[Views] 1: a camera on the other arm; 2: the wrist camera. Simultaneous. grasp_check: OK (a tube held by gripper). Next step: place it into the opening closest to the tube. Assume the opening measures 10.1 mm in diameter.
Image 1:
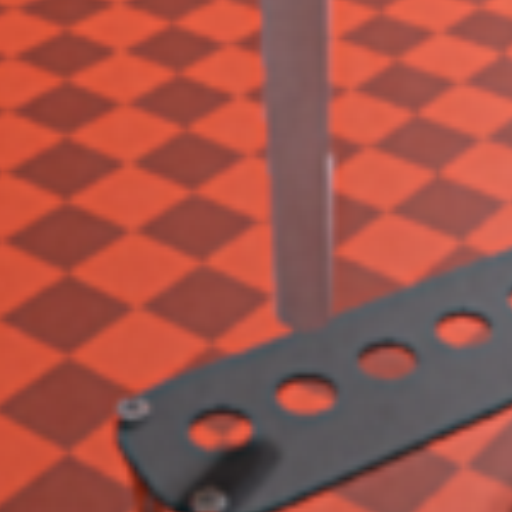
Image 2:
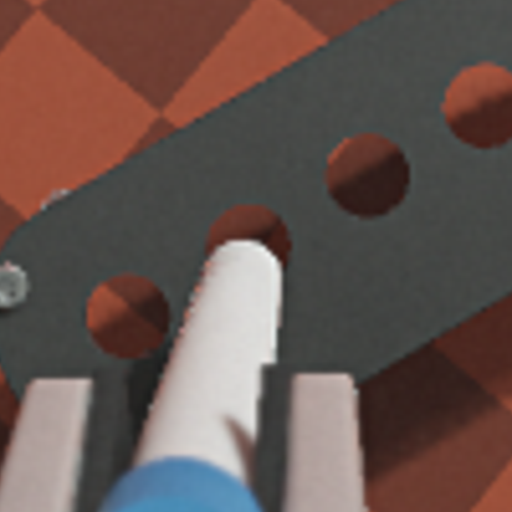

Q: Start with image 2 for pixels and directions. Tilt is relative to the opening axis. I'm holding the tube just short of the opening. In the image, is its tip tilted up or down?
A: Down
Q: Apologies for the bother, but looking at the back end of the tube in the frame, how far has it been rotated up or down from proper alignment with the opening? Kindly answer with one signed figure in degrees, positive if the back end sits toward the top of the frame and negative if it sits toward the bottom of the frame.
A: +3°
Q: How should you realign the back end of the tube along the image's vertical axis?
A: Tilt it down
